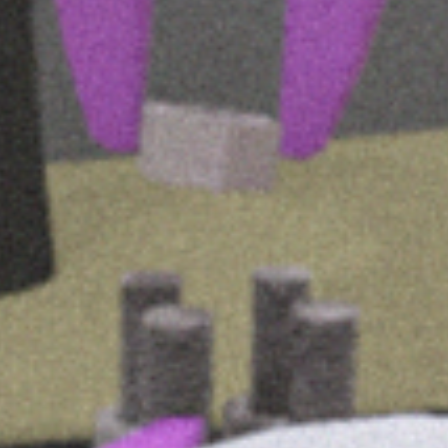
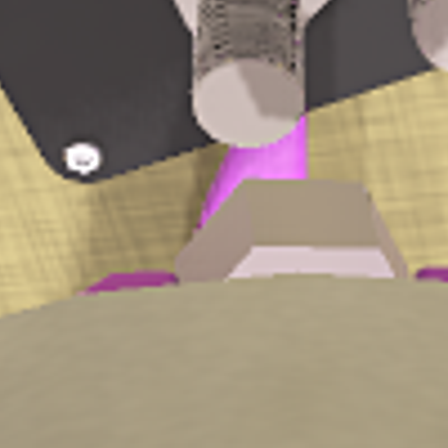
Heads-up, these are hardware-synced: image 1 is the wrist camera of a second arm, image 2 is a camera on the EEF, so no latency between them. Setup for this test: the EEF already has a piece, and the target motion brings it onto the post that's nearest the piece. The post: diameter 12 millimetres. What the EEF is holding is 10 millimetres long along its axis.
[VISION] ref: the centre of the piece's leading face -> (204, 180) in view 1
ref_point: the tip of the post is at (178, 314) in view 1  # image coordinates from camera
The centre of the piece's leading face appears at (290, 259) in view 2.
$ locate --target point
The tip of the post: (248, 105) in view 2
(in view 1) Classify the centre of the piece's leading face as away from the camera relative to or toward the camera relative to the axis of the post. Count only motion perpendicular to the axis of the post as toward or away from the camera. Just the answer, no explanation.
toward
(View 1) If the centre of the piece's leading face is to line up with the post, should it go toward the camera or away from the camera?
away
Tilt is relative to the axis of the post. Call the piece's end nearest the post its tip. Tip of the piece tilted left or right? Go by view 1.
Left
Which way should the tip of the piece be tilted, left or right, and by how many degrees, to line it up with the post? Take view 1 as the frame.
Right, 6 degrees
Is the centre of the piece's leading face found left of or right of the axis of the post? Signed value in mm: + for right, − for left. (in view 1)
3.7
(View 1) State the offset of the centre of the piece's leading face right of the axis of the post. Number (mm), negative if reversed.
3.7
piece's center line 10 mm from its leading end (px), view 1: (212, 115)
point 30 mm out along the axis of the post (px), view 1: (181, 125)
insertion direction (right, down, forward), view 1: [-0.04, 0.99, 0.17]
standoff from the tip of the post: 21.9 mm
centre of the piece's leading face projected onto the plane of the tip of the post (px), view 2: (288, 122)
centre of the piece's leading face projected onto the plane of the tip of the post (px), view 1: (202, 319)
